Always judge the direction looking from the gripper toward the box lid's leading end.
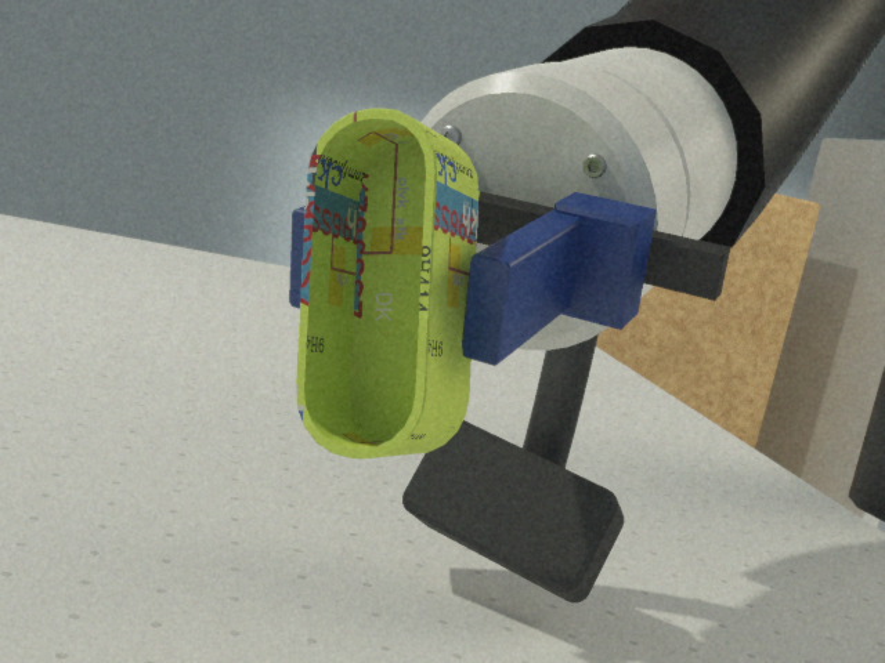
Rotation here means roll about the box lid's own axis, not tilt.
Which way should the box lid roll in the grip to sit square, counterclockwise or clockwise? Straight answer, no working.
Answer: Counterclockwise

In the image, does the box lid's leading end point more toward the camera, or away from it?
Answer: Toward
